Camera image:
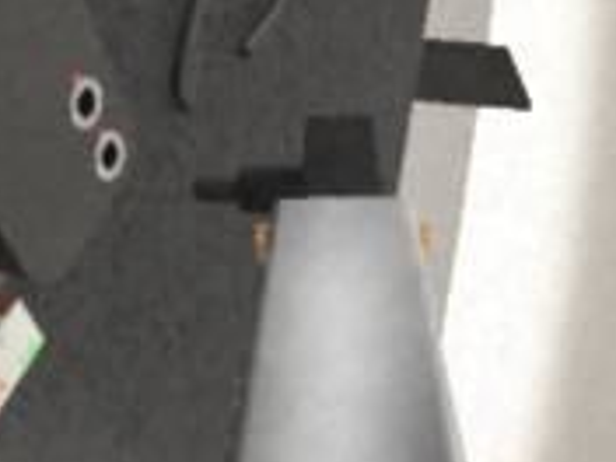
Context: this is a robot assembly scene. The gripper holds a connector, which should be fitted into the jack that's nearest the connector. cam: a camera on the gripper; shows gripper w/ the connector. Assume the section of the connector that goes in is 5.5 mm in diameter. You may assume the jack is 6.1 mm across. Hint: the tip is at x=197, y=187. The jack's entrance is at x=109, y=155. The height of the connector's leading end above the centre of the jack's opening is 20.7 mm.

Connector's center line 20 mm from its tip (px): x=290, y=190
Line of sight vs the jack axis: 55.0°
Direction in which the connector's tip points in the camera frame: [-0.93, 0.02, 0.37]
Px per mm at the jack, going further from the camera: 2.8
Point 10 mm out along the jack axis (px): x=150, y=162
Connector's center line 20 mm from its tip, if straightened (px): x=292, y=202
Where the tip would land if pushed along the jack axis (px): x=109, y=173

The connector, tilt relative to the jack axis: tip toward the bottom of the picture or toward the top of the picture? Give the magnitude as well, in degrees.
Down, 5.8°

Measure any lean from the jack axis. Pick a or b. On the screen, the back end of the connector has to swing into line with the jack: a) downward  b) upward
a

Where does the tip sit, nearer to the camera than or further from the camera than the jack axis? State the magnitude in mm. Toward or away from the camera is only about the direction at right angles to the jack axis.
Further, 0.9 mm
